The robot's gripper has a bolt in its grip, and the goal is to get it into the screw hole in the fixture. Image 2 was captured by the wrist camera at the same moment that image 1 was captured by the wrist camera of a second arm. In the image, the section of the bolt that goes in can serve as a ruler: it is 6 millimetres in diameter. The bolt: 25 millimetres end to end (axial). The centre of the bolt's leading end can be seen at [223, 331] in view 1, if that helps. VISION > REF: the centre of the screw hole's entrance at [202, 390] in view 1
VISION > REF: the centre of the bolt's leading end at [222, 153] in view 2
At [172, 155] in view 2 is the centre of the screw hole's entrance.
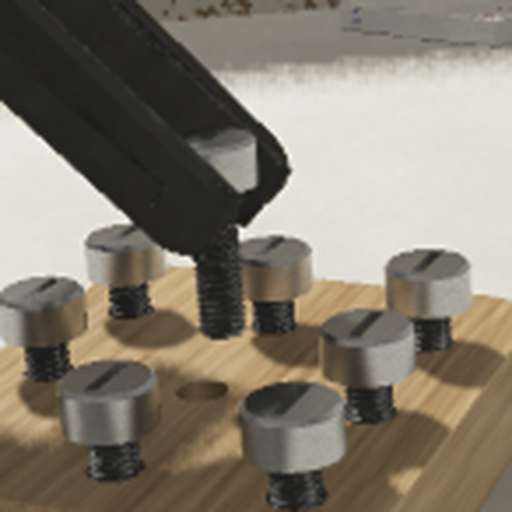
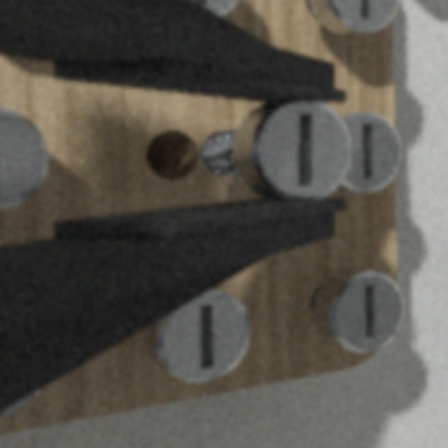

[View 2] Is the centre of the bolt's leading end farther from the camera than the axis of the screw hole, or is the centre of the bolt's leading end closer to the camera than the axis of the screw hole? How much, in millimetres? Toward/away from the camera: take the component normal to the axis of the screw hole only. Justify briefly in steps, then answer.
View 2: leading end at [222, 153], screw hole at [172, 155]
View 1: leading end at [223, 331], screw hole at [202, 390]
Let g be the gap along the axis, d the offset away from view 2's camera, and s the offset downward in view 2
s ≈ -0.1 mm
In view 2 it looks 5.8 mm out along the axis: 0.31 g + 0.95 d = 5.8
In view 1 it looks 7.0 mm out along the axis: 0.92 g - 0.19 d - 0.35 s = 7.0
Solving: g = 8.3 mm, d = 3.4 mm
So: 3.4 mm farther

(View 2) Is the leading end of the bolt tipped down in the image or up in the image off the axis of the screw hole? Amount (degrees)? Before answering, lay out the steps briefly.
Leading end at [222, 153]
20 mm back along its center line: [287, 150]
If it were straight, that would be at [290, 153]
The difference has a component of 2.8 px up in the image
At about 8.94 px/mm, that's 2.8 / 8.94 = 0.3 mm
Its back end leans asin(0.3 / 20) = 1° that way, so its leading end points down in the image
So: 1° down
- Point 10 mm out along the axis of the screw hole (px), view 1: [196, 316]
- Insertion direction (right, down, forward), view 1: [0.06, 0.95, 0.31]
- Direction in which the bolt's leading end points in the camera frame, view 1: [0.06, 0.95, 0.29]
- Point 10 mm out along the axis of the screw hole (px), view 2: [199, 154]
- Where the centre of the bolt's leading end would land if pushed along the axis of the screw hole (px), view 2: [199, 153]
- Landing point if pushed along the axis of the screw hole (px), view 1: [227, 393]

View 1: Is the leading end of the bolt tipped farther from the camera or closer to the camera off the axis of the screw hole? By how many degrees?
1° closer
